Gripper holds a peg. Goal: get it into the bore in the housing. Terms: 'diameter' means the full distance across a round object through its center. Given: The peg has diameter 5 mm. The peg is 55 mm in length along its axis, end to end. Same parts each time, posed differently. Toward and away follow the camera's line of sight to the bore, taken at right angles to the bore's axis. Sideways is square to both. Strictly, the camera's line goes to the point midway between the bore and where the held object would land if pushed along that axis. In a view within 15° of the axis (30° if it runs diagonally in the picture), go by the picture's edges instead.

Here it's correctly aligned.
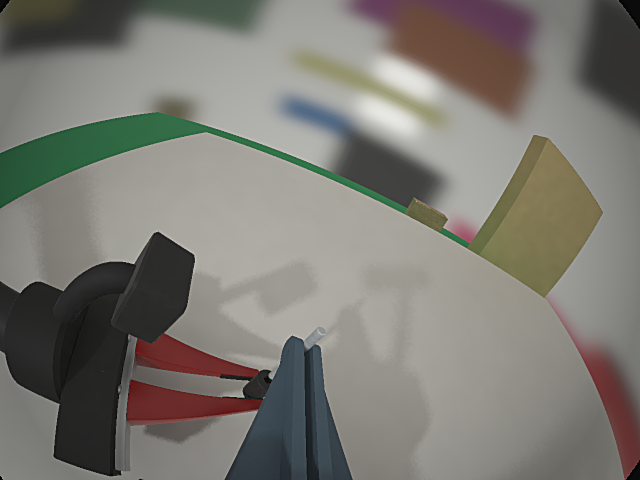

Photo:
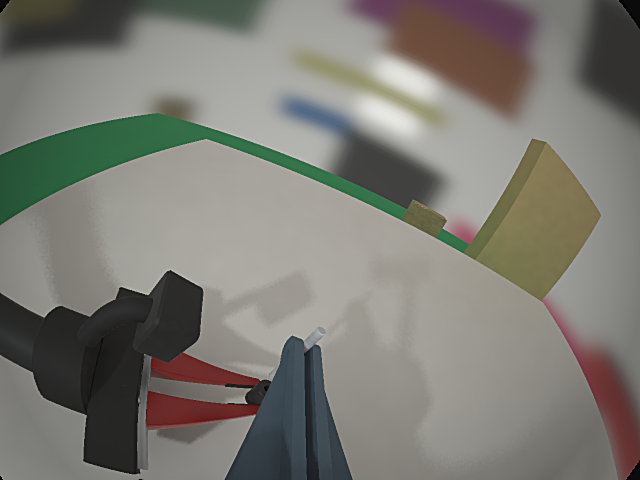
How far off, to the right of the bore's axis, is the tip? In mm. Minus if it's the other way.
-4.3
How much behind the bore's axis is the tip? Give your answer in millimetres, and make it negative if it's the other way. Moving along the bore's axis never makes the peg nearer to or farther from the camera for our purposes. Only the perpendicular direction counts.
-9.8
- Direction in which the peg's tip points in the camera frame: [-0.53, 0.73, 0.43]

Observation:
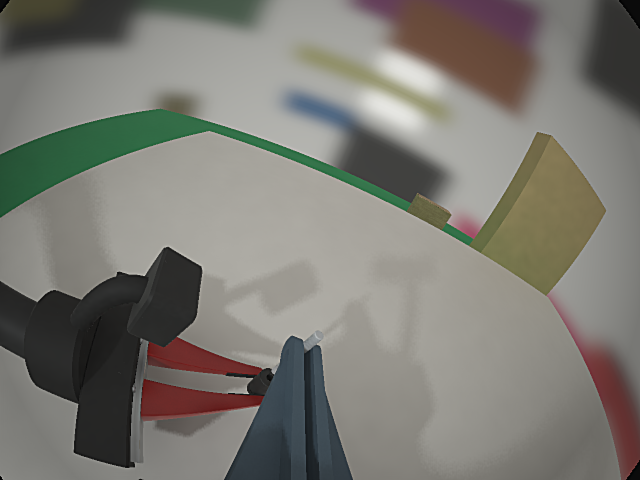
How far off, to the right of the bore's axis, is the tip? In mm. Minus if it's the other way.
-1.0
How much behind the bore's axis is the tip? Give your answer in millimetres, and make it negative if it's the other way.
-4.1
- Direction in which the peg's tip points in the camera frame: [-0.49, 0.68, 0.54]

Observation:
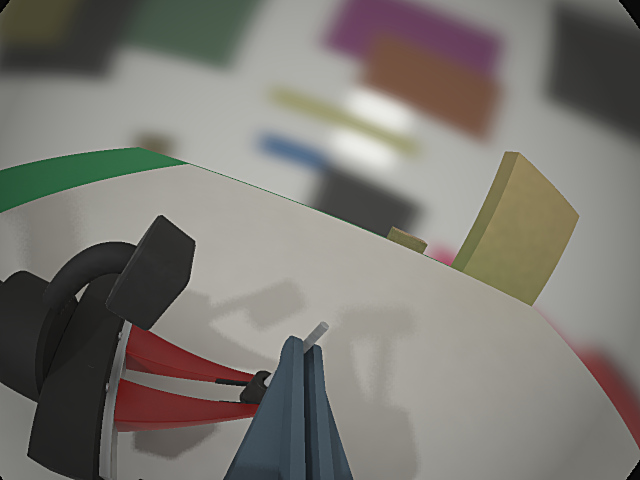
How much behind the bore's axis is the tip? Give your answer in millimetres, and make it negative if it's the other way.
-2.9
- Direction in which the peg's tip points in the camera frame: [-0.60, 0.78, 0.21]

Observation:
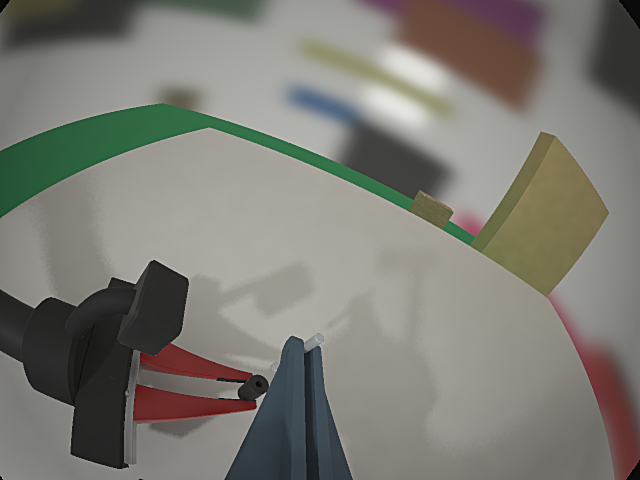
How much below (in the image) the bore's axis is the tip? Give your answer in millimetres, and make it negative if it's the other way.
-3.8
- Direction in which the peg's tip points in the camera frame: [-0.51, 0.63, 0.58]

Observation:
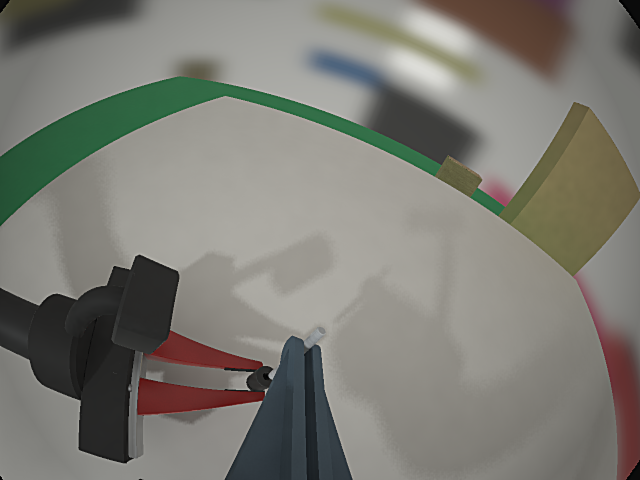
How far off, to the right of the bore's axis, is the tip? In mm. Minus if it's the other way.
-0.1
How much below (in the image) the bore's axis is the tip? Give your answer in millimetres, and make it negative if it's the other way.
2.2
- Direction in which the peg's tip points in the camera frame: [-0.53, 0.73, 0.43]

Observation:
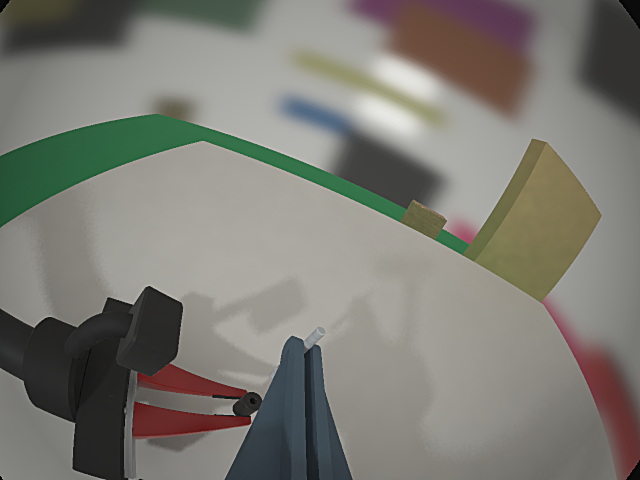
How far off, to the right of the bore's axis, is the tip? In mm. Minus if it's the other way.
-2.5
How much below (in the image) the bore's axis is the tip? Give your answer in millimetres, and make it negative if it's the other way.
-4.5
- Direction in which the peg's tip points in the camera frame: [-0.53, 0.73, 0.43]
